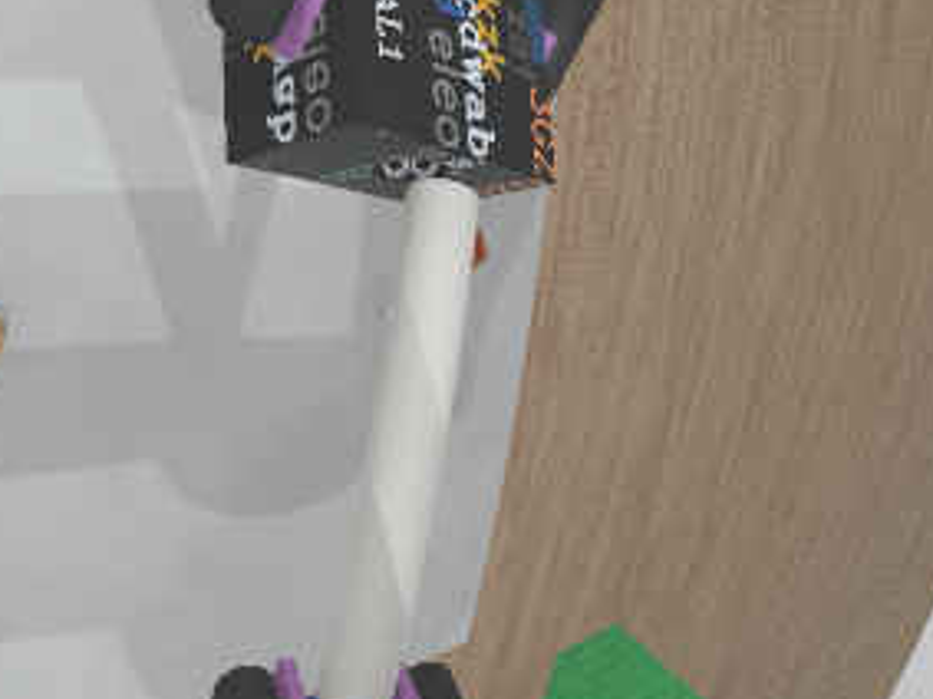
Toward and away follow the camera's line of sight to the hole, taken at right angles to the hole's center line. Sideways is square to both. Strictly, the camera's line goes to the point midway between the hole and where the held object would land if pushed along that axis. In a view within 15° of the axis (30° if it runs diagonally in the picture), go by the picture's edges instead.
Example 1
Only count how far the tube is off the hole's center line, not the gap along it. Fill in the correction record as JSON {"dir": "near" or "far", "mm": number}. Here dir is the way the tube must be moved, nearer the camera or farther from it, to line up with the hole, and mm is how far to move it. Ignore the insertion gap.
{"dir": "far", "mm": 3}
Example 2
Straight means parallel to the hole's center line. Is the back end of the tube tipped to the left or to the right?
left
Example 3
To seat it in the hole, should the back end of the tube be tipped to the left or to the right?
right
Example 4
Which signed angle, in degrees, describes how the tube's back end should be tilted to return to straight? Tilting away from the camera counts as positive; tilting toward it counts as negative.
+6°
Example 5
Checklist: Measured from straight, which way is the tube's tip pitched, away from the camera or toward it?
The tip is pitched 6° away from the camera.
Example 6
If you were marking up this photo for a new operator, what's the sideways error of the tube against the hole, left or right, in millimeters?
Right, 4 mm
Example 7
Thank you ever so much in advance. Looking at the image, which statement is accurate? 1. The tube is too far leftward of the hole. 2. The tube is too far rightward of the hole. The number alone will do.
2
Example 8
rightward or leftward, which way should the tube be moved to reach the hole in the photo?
leftward
